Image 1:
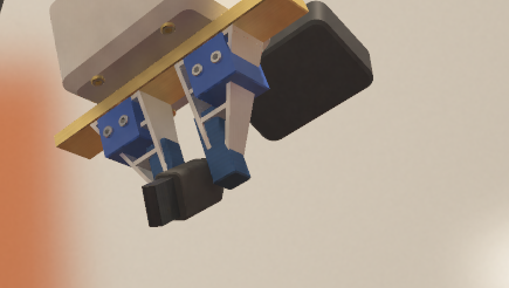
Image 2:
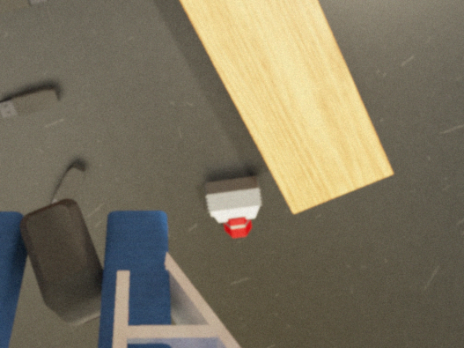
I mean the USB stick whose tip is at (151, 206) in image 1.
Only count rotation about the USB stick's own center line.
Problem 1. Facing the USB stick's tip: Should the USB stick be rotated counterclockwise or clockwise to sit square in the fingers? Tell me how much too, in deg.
Counterclockwise, 23°

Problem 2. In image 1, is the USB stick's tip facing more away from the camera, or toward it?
Toward
